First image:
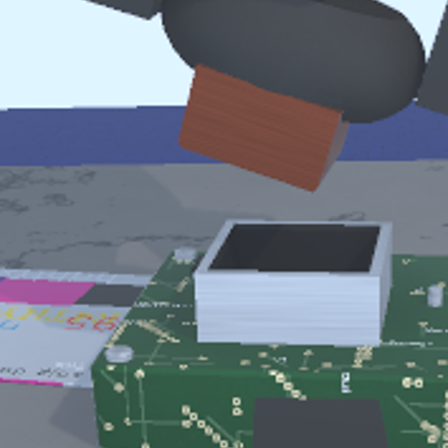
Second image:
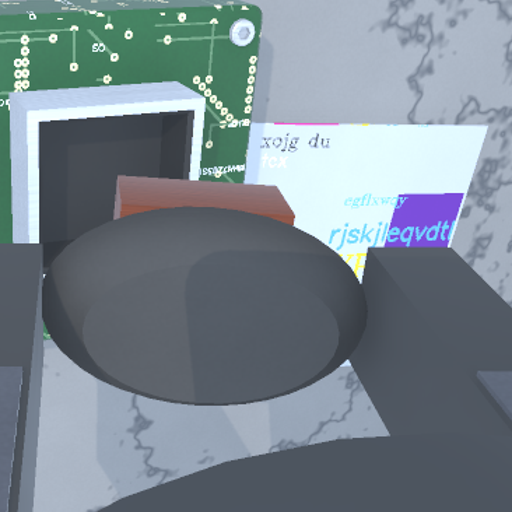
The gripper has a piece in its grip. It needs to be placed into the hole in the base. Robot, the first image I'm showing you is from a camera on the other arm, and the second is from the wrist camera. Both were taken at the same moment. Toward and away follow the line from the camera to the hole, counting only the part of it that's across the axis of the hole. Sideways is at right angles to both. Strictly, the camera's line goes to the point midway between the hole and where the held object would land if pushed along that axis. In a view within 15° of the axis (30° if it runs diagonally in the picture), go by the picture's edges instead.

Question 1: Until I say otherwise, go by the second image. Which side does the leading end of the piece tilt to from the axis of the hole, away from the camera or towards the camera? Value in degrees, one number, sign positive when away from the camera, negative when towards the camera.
13

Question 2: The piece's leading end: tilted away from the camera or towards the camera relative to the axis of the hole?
away

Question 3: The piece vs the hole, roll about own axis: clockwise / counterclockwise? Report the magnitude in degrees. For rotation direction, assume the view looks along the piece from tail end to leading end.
clockwise, 3 degrees

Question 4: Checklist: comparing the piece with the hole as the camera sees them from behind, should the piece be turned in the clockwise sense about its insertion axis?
No

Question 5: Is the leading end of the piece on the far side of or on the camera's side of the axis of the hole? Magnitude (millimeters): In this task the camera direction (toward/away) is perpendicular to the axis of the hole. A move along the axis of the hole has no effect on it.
far side, 10.0 mm

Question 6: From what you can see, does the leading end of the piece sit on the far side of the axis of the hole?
yes

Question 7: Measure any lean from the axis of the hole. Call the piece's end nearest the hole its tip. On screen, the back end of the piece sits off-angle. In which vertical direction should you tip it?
Up

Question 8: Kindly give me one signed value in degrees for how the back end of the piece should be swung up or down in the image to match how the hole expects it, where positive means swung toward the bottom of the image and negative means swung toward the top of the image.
-12°

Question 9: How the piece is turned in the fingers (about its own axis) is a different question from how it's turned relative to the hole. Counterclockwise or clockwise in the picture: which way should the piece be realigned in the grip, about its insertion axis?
counterclockwise

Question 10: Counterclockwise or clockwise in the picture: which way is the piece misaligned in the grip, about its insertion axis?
clockwise
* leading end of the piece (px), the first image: (261, 153)
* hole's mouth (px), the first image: (297, 246)
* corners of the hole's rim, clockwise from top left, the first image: (238, 224), (376, 226), (365, 271), (212, 268)
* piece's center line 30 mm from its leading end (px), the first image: (301, 9)
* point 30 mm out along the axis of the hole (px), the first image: (295, 102)
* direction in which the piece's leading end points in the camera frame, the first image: [-0.26, 0.82, 0.52]
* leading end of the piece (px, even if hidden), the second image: (186, 250)
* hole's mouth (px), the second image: (115, 193)
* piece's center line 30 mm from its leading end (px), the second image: (206, 323)
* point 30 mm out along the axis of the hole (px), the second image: (172, 251)
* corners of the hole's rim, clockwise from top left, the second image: (43, 126), (190, 114), (179, 253), (44, 270)
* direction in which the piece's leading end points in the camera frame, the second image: [0.01, -0.46, 0.89]
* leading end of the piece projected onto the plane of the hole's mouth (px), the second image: (150, 216)
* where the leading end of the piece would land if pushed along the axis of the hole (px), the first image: (264, 237)

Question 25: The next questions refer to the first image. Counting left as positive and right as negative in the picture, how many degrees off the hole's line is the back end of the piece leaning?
-17°
